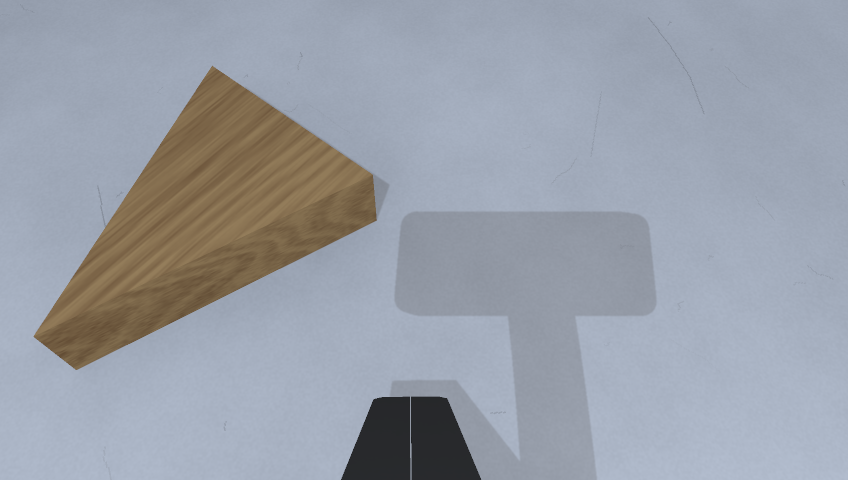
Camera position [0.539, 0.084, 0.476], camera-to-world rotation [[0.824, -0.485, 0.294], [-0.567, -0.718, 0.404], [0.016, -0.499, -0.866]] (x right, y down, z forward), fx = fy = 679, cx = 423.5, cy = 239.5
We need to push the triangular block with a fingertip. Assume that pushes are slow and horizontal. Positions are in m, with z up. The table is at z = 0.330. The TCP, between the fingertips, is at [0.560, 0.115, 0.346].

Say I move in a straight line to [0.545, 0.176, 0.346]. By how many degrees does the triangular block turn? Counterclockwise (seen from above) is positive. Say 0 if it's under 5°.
-21

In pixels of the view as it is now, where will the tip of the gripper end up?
[205, 220]
